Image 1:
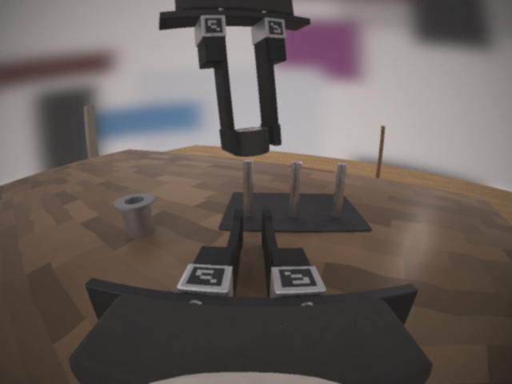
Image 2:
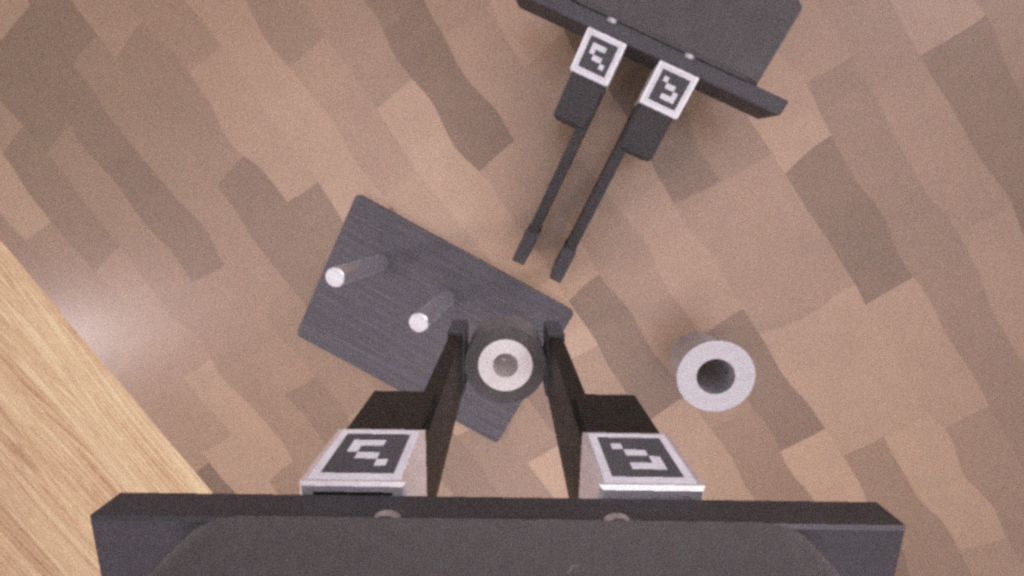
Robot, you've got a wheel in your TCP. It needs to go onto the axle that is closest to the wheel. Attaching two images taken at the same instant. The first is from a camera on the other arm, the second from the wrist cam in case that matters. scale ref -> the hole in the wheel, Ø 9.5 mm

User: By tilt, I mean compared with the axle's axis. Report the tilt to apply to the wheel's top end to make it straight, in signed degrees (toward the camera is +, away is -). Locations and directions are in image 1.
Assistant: -2°
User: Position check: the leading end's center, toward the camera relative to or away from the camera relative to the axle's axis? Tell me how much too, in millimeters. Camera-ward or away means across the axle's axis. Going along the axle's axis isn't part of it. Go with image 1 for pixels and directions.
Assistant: 12.5 mm toward
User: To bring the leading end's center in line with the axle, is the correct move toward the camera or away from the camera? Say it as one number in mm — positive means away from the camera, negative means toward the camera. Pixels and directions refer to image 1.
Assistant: 12.5
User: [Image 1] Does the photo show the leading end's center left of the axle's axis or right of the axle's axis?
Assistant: Right
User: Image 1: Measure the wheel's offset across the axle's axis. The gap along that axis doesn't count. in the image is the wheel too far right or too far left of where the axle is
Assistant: too far right
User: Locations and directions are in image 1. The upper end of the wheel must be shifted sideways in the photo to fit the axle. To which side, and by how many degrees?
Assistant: Right, 5°
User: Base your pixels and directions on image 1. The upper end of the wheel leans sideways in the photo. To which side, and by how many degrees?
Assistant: Left, 5°
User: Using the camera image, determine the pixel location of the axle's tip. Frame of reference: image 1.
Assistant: (248, 160)
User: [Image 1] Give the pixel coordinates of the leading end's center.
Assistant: (251, 152)
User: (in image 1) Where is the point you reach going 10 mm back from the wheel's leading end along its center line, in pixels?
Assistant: (249, 140)
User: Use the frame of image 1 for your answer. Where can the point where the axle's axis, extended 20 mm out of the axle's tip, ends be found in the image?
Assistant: (247, 137)
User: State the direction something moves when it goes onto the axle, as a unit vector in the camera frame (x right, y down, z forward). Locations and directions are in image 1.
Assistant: [0.00, 0.94, 0.33]
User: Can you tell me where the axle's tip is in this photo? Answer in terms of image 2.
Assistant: (502, 368)
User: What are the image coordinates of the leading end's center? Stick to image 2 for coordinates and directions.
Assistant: (505, 348)
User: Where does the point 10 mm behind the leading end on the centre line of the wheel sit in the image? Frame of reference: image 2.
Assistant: (505, 357)
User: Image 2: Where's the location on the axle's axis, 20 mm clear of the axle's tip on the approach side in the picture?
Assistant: (496, 387)
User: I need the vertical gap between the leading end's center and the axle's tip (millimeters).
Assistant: 9.4
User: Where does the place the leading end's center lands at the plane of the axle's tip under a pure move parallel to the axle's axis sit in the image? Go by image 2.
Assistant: (508, 341)
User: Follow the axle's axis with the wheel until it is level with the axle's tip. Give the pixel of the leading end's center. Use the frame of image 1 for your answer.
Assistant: (251, 163)
